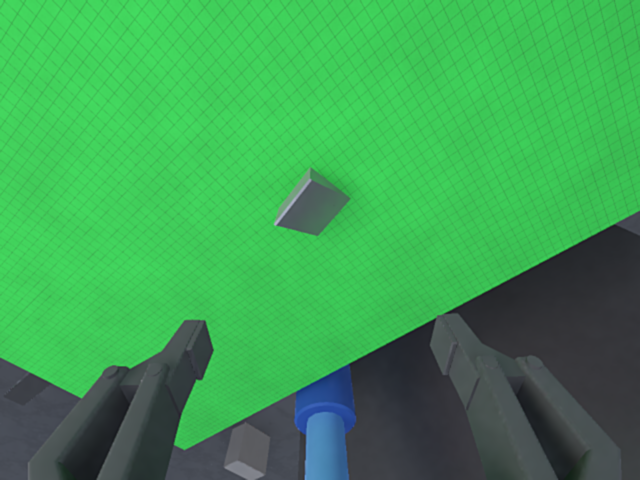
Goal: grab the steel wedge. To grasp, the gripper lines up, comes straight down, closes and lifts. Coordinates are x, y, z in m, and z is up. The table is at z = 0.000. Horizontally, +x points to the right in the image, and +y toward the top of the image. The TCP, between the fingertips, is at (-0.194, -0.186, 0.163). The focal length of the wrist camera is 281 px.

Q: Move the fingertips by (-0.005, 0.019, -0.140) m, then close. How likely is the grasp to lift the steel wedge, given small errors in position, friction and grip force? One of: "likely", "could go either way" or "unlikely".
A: unlikely

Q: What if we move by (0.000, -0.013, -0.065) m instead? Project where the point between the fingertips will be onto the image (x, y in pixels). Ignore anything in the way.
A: (320, 272)

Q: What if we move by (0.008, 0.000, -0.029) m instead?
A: (335, 290)

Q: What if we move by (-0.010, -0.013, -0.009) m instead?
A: (301, 338)

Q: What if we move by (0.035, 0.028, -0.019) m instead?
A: (397, 257)

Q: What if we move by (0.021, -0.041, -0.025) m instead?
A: (356, 350)

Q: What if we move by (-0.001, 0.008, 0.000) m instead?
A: (320, 319)
